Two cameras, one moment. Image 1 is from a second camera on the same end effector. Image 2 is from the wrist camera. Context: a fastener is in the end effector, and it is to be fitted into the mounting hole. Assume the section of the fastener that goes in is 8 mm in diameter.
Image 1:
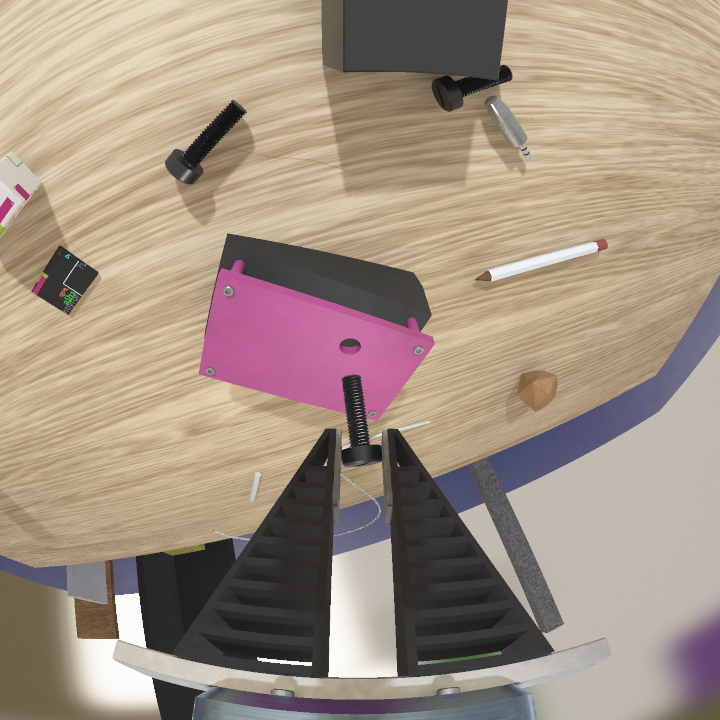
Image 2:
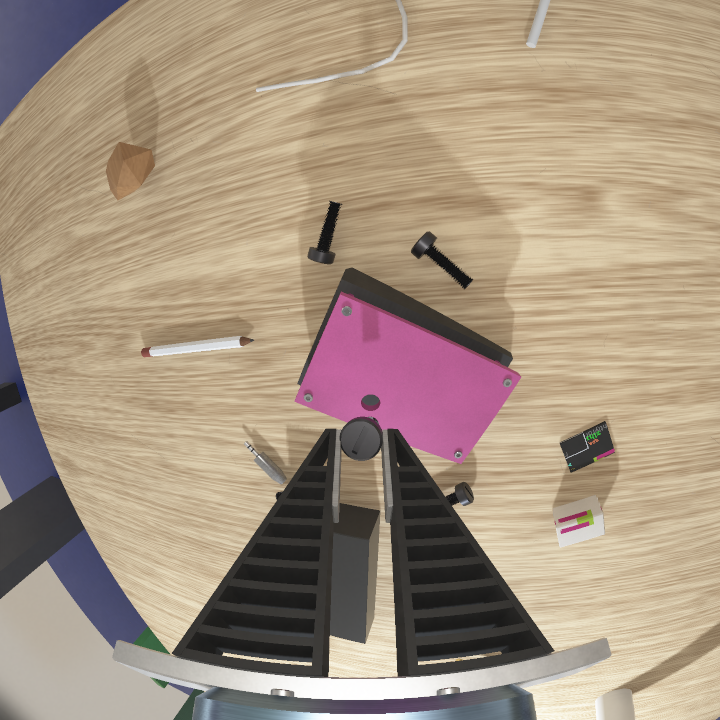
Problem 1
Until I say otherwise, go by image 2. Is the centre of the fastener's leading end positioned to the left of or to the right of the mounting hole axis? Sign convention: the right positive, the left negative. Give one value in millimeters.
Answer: 0.0
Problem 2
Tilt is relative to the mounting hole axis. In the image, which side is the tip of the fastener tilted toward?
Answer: Right
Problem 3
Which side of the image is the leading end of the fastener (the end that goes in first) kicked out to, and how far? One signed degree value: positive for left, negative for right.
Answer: -6°
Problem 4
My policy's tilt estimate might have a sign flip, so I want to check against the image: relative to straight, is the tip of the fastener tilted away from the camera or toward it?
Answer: The tip is tilted away from the camera.
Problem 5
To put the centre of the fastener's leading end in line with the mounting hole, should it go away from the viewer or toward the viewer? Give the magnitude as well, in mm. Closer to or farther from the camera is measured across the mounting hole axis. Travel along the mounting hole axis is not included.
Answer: Toward, 0.2 mm
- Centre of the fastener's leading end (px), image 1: (351, 377)
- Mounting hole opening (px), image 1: (350, 346)
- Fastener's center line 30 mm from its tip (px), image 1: (361, 453)
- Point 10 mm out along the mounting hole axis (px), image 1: (350, 362)
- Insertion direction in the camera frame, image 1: [-0.04, -0.69, 0.73]
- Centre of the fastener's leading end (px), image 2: (370, 425)
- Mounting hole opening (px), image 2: (370, 402)
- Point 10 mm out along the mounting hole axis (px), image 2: (370, 414)
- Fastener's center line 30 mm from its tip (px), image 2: (361, 438)
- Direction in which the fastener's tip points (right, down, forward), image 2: [0.13, 0.01, 0.99]
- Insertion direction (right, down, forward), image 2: [0.03, -0.41, 0.91]
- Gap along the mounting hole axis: 18.7 mm
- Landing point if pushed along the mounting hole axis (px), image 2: (370, 403)
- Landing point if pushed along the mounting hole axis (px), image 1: (350, 346)
